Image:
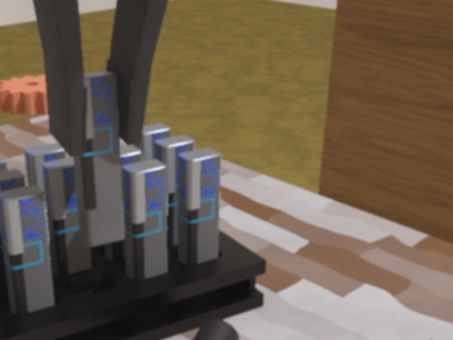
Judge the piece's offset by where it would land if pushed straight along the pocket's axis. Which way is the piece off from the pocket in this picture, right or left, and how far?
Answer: Right, 5.2 mm

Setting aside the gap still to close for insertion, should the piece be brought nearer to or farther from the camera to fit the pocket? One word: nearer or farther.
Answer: farther

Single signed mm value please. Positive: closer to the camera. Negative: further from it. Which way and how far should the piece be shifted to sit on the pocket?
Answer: -4.3

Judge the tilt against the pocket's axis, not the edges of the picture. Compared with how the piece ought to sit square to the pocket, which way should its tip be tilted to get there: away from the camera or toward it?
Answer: Away from the camera

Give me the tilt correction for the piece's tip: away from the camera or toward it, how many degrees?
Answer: Away from the camera, 5.7°
